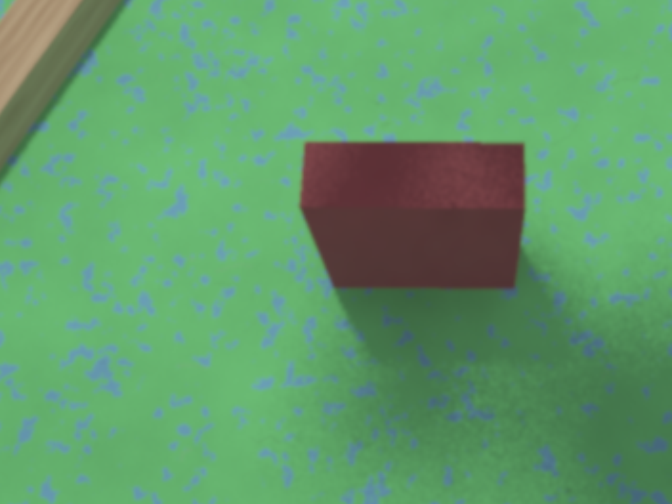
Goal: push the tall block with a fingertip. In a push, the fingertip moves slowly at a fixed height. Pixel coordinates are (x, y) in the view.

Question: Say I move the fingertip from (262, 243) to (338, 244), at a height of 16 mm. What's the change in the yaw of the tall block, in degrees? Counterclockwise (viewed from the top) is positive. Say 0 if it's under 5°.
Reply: 0
